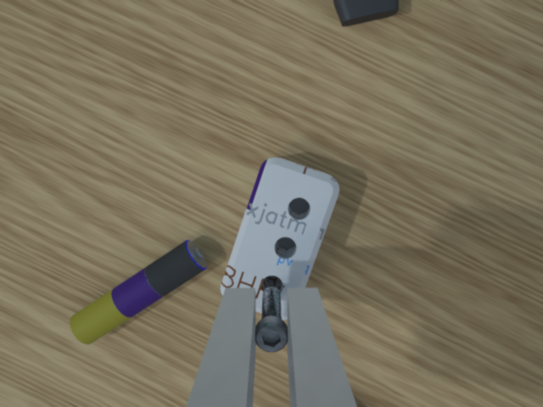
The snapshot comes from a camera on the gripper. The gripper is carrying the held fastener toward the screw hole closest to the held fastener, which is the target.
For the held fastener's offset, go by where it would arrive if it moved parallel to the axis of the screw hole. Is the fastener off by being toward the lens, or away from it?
Away from the lens, 1.6 mm.
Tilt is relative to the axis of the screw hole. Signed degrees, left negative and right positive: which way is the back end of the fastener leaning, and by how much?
+6°
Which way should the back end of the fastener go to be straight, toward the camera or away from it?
Toward the camera, by 8°.
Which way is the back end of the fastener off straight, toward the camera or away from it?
Away from the camera, by 8°.
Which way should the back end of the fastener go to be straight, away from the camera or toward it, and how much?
Toward the camera, 8 degrees.
